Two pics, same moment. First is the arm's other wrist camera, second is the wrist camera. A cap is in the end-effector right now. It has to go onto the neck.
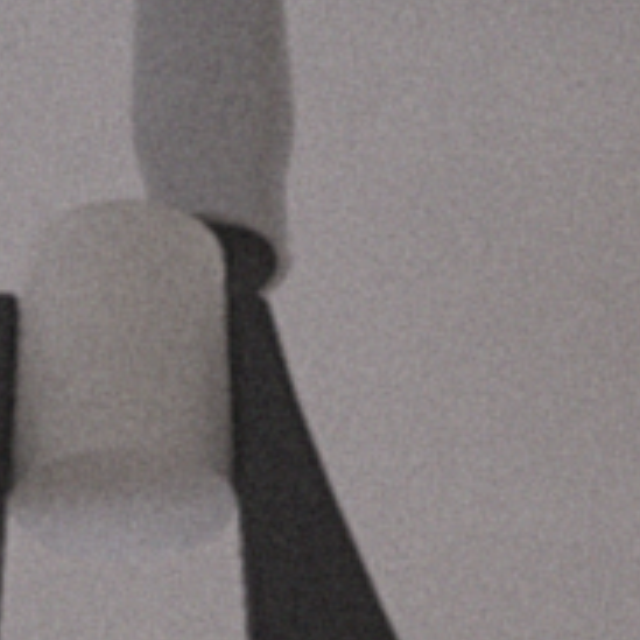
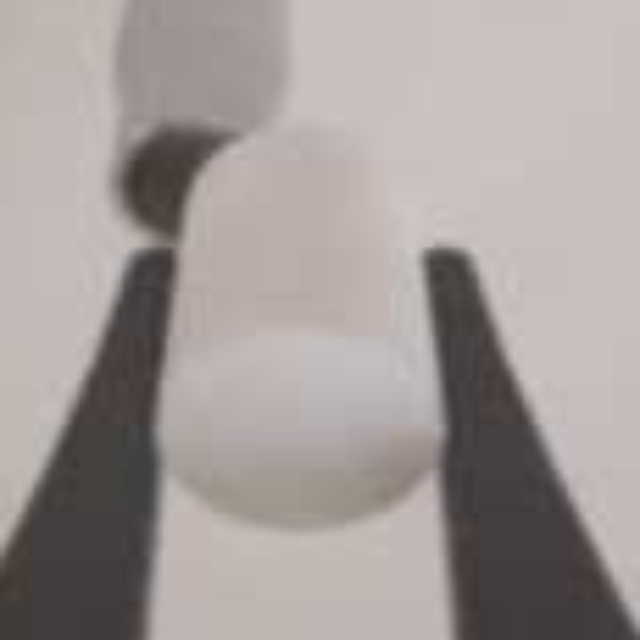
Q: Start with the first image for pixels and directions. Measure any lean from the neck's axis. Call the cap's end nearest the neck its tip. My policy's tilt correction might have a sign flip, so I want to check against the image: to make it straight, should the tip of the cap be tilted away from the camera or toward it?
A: The tip should be tilted away from the camera.

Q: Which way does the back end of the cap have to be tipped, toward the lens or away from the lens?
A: Toward the lens

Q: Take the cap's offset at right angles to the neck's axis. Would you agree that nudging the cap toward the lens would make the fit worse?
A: Yes

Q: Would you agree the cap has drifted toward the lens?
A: Yes

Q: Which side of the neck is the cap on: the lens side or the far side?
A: the lens side

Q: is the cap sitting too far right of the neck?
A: no

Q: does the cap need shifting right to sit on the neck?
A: yes
